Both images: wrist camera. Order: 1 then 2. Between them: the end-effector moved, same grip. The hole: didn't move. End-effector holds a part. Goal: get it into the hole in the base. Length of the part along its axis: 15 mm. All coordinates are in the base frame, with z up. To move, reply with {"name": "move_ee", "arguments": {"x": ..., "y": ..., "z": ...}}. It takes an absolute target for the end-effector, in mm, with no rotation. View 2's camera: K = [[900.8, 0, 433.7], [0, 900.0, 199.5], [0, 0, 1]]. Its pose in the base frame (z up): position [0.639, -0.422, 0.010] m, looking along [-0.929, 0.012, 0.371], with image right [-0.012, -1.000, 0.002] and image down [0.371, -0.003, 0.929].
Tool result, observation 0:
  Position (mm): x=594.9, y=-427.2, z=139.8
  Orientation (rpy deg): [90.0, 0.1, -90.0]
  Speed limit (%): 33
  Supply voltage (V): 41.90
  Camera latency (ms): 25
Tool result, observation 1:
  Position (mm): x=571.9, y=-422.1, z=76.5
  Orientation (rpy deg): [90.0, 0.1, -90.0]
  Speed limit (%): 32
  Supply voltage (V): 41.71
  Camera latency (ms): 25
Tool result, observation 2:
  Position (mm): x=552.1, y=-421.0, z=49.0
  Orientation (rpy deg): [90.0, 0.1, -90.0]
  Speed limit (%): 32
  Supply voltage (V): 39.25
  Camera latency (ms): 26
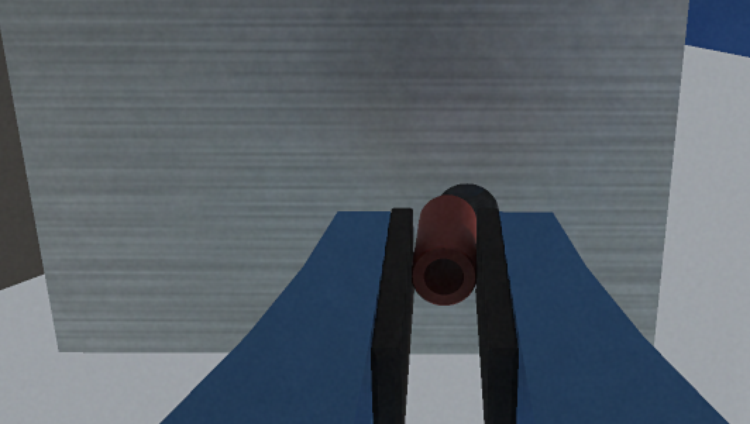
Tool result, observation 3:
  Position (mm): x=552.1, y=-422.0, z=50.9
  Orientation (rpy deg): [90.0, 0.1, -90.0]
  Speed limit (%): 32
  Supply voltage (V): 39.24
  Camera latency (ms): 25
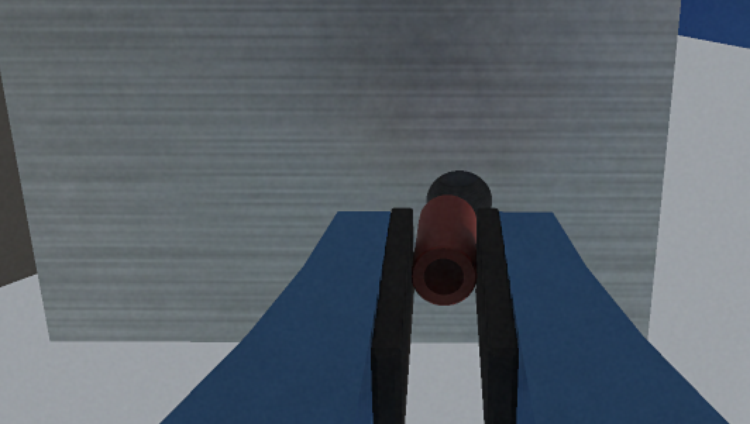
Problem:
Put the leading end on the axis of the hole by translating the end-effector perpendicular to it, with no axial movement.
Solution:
{"name": "move_ee", "arguments": {"x": 552.1, "y": -423.6, "z": 54.1}}
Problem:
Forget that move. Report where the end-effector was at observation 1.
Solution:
x=571.9, y=-422.1, z=76.5
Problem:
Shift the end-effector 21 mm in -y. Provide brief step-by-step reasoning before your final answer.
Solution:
Now at x=552.1, y=-422.0, z=50.9
Move by x=0.0, y=-21.0, z=0.0
x: 552.1 + 0.0 = 552.1
y: -422.0 - 21.0 = -443.0
z: 50.9 + 0.0 = 50.9
So: {"name": "move_ee", "arguments": {"x": 552.1, "y": -443.0, "z": 50.9}}
